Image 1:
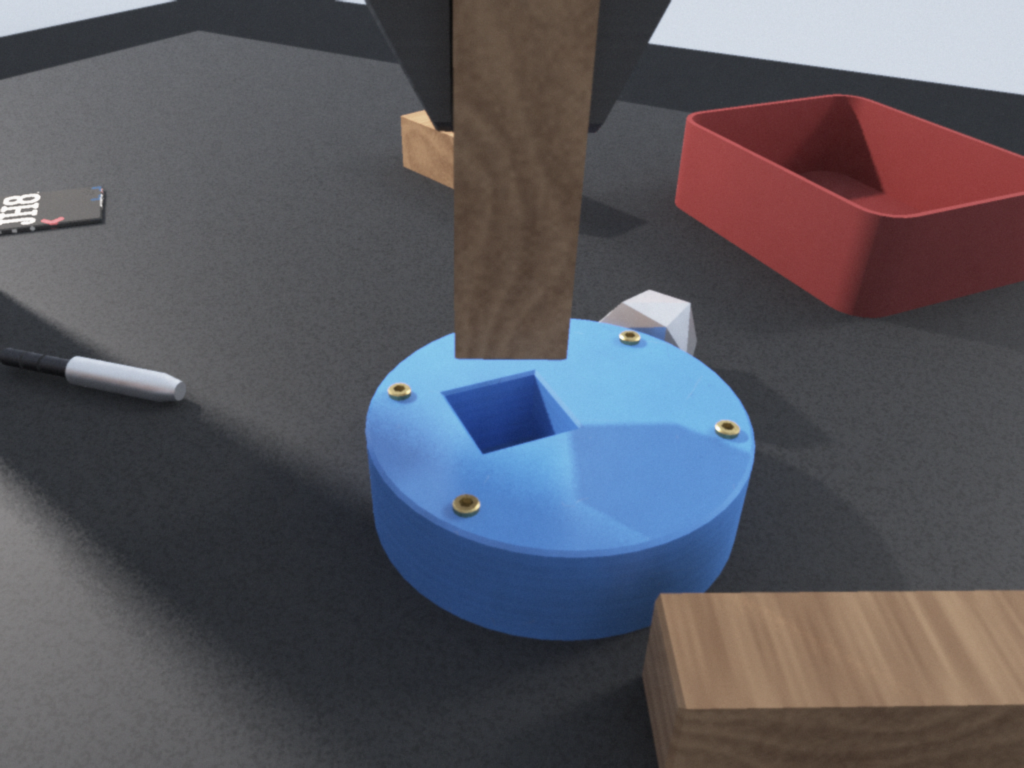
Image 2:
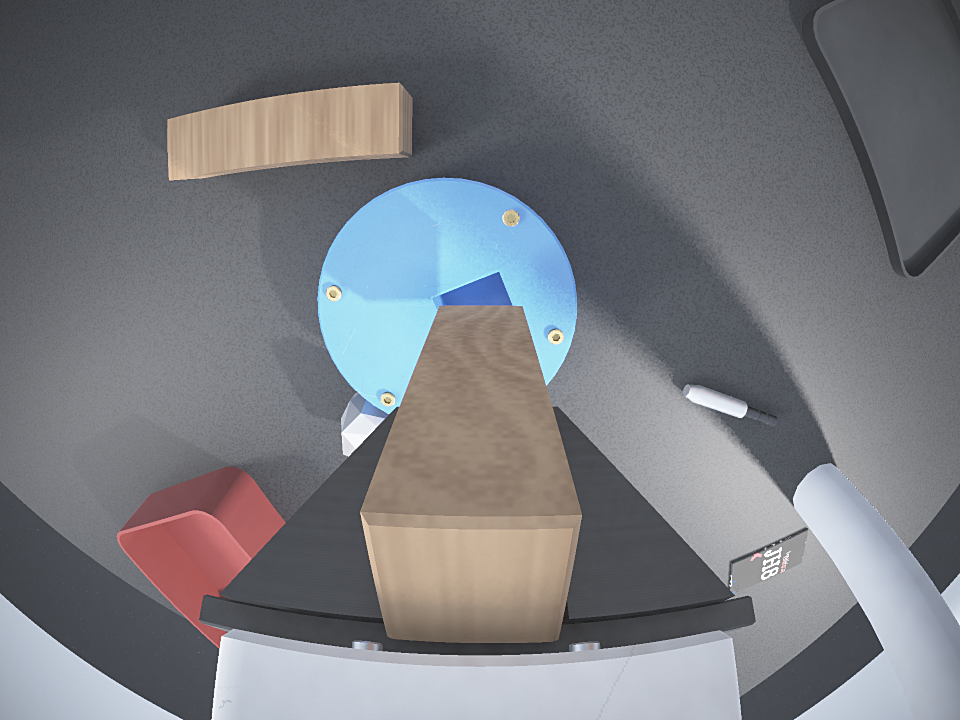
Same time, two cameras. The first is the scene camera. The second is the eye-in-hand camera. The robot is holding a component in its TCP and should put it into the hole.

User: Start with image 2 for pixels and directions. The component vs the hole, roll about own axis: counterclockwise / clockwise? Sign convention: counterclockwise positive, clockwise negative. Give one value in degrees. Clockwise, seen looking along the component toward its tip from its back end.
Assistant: -22

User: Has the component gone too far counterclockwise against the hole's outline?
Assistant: No

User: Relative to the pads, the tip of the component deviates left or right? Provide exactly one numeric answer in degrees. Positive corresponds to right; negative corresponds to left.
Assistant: 1

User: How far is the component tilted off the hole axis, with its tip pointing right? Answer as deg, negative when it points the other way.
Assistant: 1

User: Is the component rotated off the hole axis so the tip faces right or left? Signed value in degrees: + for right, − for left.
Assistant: 1

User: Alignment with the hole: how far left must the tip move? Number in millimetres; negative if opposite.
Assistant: 1

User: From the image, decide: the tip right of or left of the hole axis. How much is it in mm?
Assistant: right, 1 mm

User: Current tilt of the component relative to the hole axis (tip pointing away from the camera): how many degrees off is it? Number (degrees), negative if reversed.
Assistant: 1

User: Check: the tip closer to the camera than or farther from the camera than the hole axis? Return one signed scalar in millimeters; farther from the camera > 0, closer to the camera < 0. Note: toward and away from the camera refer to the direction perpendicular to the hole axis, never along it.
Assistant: 2

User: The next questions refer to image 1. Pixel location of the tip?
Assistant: (508, 332)

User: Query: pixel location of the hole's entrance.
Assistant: (510, 409)

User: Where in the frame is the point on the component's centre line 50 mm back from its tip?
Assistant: (516, 151)

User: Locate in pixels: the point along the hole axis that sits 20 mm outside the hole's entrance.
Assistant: (511, 349)

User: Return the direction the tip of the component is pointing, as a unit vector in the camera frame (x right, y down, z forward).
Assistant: [-0.04, 0.81, 0.59]

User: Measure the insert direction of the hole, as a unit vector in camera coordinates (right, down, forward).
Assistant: [-0.02, 0.82, 0.57]

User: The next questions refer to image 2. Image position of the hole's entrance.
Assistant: (478, 317)

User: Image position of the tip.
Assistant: (481, 343)

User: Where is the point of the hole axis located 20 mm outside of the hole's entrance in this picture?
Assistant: (478, 333)

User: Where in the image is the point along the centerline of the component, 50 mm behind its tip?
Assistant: (478, 407)

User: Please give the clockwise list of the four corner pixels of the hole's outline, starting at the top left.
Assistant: (431, 298), (499, 271), (524, 336), (459, 361)

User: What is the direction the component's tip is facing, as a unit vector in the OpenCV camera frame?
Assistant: [0.01, -0.36, 0.93]

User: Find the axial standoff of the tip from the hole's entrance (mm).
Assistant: 24 mm

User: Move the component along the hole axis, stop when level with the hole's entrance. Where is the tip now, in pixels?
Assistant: (480, 323)

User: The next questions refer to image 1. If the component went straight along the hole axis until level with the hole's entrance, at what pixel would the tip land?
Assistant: (507, 404)

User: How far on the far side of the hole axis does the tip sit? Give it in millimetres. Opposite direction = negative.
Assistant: 2

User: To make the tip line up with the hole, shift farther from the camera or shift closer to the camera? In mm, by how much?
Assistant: closer, 2 mm
